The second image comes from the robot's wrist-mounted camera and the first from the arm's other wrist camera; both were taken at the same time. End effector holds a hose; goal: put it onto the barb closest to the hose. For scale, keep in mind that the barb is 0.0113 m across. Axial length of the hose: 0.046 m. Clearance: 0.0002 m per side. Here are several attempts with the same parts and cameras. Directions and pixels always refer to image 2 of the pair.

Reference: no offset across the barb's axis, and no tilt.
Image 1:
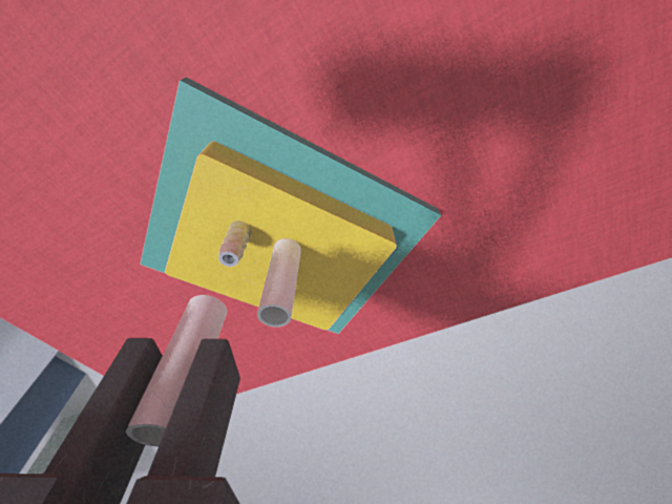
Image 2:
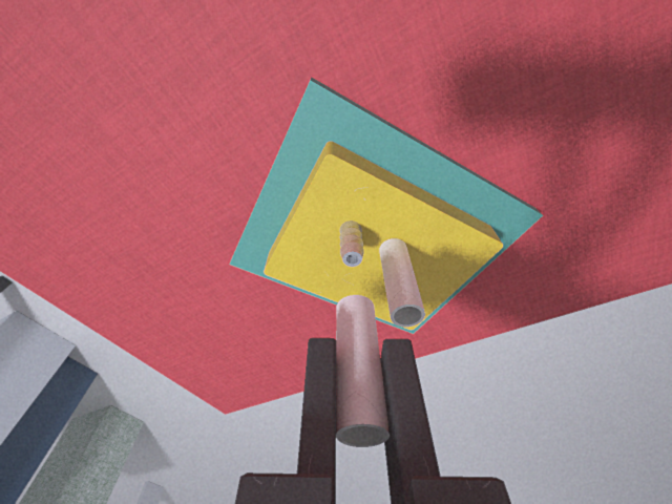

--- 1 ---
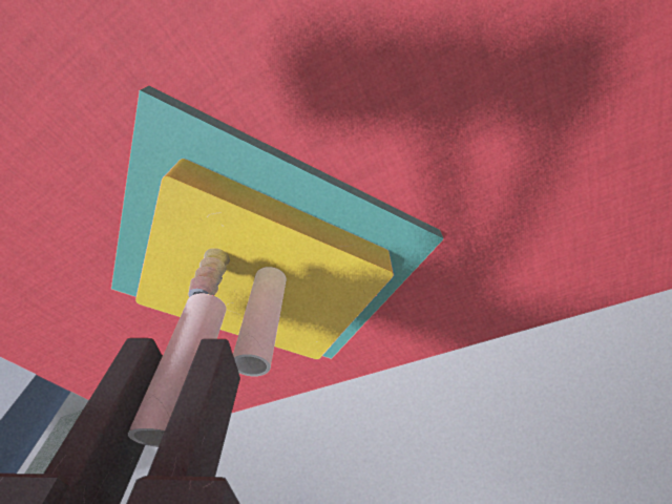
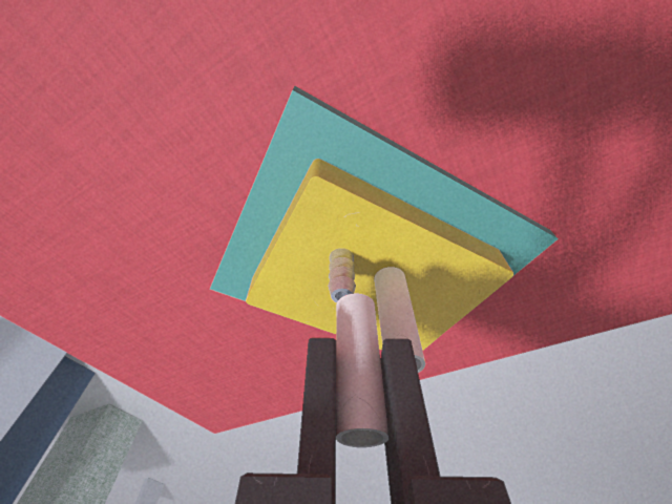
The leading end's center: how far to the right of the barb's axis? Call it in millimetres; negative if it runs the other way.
5

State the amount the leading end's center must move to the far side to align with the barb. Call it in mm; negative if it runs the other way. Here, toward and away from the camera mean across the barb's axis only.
1

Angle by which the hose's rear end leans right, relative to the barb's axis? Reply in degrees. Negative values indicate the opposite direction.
0

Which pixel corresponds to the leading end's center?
(355,305)

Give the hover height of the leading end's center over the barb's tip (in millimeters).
6

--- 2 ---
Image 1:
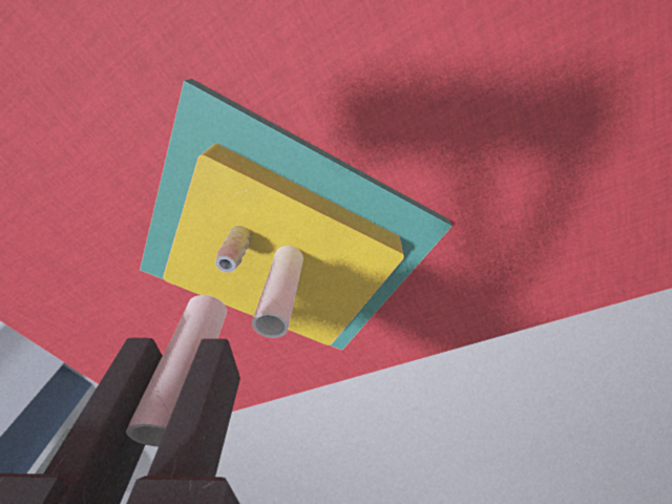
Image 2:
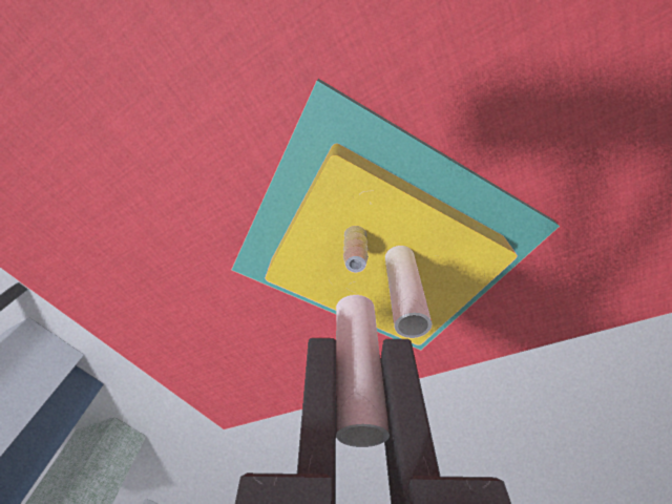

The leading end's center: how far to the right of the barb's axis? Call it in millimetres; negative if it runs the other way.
0

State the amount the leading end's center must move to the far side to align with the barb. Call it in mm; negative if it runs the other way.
-4

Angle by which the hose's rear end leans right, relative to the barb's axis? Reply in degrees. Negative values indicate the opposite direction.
2

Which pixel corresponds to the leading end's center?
(355,307)

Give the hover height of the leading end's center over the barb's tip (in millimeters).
23
